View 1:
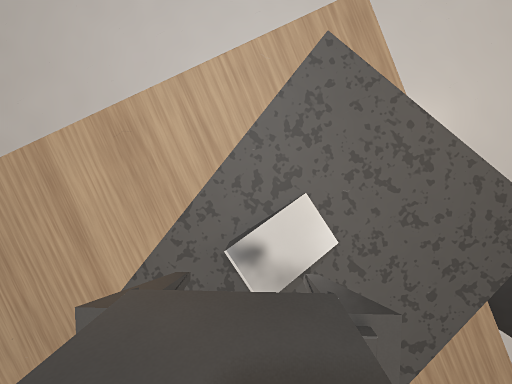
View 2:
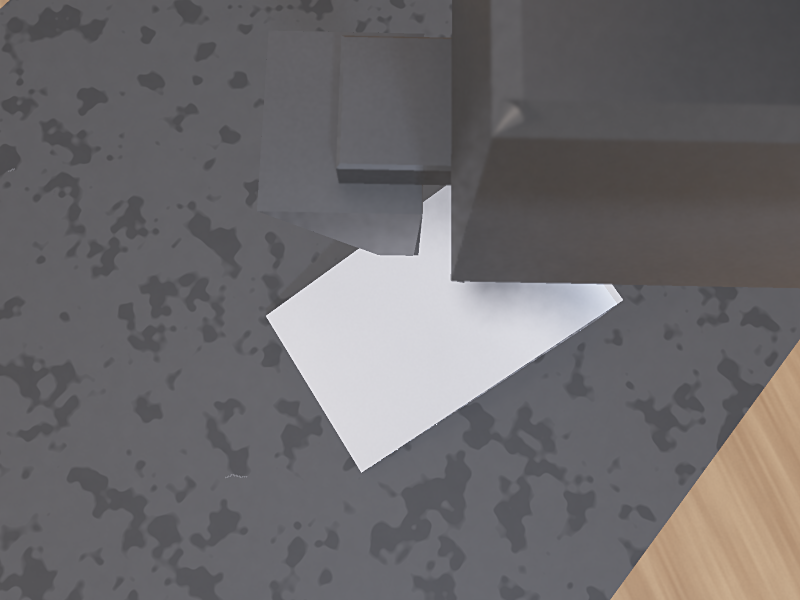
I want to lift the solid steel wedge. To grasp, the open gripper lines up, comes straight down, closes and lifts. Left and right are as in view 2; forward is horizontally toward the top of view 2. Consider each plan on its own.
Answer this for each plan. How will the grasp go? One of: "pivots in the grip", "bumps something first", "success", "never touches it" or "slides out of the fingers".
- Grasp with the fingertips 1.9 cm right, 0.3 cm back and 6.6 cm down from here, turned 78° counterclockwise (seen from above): slides out of the fingers
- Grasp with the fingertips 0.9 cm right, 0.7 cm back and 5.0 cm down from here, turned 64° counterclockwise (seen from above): slides out of the fingers
